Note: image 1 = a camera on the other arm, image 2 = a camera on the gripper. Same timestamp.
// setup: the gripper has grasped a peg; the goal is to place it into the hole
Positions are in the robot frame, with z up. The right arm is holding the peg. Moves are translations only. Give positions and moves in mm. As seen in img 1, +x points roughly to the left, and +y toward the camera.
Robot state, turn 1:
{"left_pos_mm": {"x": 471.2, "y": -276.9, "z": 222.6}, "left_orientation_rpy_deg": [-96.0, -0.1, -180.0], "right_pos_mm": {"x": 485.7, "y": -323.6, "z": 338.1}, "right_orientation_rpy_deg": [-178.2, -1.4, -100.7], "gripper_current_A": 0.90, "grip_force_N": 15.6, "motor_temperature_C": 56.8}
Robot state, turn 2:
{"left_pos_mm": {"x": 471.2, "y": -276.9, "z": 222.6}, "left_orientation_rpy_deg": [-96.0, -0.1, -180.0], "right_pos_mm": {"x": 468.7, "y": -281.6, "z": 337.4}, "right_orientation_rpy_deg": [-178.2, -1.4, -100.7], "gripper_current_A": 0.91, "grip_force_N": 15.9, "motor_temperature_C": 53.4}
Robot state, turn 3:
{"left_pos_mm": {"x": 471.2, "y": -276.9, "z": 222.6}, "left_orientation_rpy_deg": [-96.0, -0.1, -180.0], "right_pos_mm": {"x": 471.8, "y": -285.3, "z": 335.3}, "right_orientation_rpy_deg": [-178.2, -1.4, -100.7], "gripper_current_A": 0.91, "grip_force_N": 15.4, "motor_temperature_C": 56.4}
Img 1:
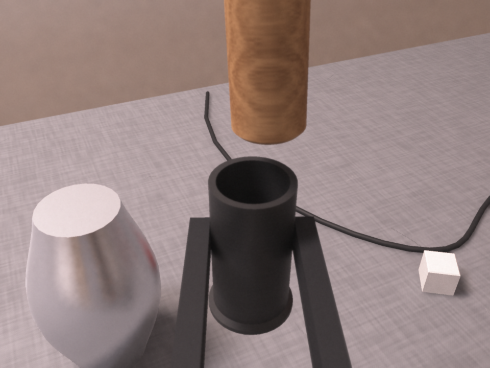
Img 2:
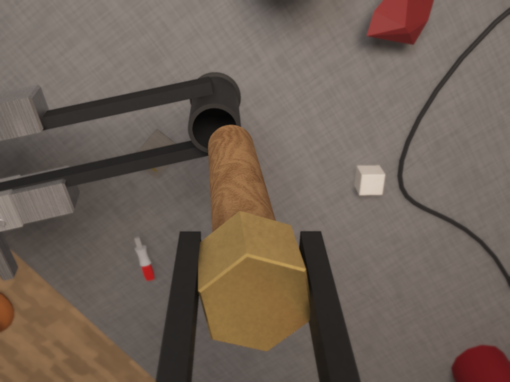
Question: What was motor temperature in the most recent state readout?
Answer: 56.4 C

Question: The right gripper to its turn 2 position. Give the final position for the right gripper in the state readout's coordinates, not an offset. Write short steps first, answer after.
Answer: Now at {"x": 471.8, "y": -285.3, "z": 335.3}
Move by {"x": -3.1, "y": 3.7, "z": 2.1}
x: 471.8 - 3.1 = 468.7
y: -285.3 + 3.7 = -281.6
z: 335.3 + 2.1 = 337.4
Answer: {"x": 468.7, "y": -281.6, "z": 337.4}
